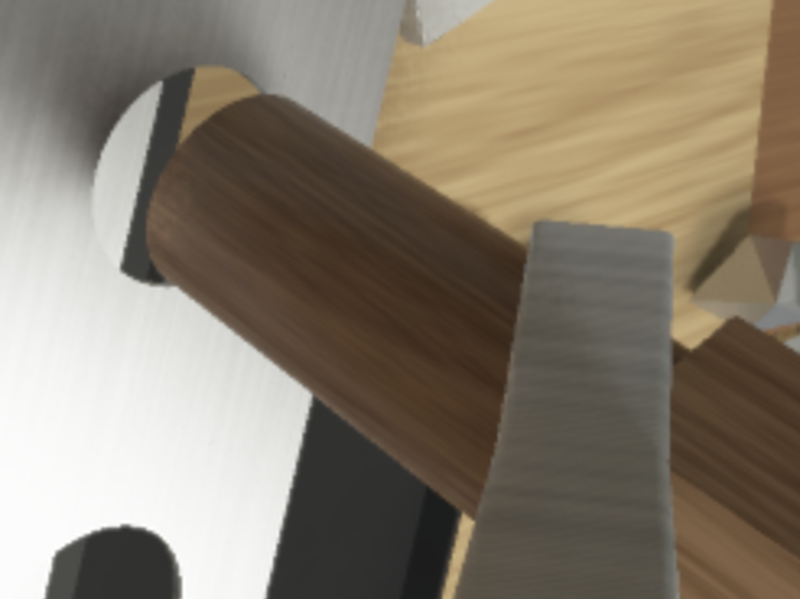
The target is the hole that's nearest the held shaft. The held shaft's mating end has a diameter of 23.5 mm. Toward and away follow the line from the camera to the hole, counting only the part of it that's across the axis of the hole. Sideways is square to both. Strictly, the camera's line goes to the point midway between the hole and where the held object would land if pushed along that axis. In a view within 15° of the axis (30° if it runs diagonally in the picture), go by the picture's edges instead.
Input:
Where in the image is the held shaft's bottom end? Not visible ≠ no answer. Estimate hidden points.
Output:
[236, 192]
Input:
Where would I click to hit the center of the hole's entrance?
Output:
[193, 177]
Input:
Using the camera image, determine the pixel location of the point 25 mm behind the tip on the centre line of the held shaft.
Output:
[392, 301]
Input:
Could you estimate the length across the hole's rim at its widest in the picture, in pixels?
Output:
233
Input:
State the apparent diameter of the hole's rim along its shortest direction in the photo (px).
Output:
176
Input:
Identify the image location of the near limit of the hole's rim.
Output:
[109, 137]
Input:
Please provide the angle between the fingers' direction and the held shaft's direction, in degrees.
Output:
53
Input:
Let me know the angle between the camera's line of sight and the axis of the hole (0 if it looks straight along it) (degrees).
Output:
40
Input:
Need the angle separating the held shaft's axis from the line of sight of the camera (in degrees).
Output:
50
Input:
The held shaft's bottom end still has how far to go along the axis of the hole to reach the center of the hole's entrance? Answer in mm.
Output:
5 mm
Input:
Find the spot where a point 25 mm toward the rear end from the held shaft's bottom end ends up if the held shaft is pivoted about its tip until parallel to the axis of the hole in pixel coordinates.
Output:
[389, 264]
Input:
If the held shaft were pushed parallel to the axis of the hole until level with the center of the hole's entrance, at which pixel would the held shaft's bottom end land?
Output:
[209, 179]
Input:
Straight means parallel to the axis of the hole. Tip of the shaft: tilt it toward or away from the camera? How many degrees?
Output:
Away, 8°
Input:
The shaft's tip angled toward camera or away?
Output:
toward
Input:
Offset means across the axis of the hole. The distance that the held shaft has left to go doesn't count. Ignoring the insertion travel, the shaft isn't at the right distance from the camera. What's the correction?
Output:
Bring it closer to the camera.
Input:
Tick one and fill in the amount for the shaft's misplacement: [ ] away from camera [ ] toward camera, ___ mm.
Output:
Away from camera, 2 mm
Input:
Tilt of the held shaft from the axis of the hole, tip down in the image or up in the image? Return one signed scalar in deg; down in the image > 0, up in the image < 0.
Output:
-7
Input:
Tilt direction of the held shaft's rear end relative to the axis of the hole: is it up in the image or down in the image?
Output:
Down
